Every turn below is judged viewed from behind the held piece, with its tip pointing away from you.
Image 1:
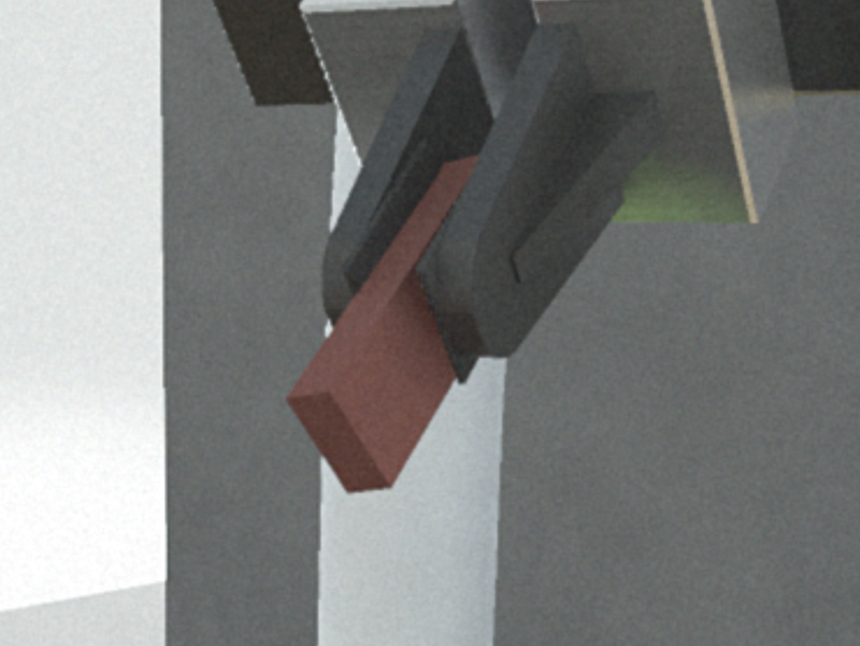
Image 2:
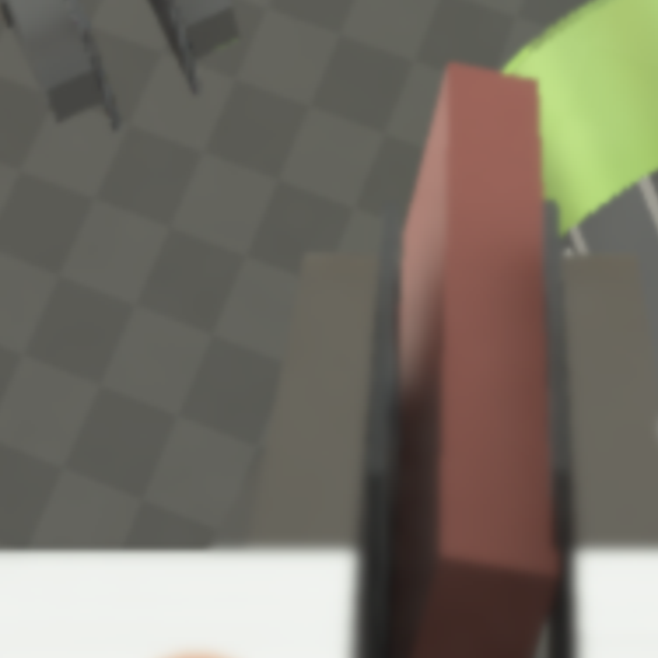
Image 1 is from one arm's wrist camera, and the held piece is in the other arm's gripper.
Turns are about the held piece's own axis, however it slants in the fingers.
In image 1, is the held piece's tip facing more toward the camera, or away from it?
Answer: toward
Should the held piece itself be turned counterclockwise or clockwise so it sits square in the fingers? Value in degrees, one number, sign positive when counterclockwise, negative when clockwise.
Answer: 12.8
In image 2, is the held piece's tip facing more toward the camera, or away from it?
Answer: away
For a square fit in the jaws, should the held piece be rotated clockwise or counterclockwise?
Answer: counterclockwise
